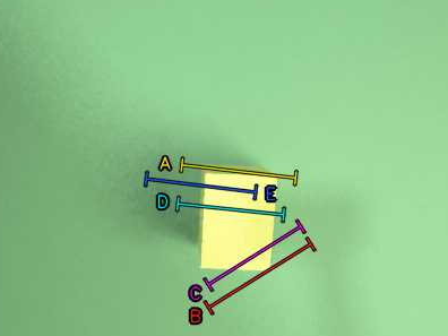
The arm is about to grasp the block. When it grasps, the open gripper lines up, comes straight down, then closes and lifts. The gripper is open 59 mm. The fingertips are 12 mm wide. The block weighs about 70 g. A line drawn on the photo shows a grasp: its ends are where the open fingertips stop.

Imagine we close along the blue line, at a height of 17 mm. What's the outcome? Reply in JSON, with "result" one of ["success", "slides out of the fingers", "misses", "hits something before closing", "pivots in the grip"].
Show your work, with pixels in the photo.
Open fingertips: (146, 178) and (255, 192)
Way in: a finger hits the block at (262, 213).
Answer: {"result": "hits something before closing"}
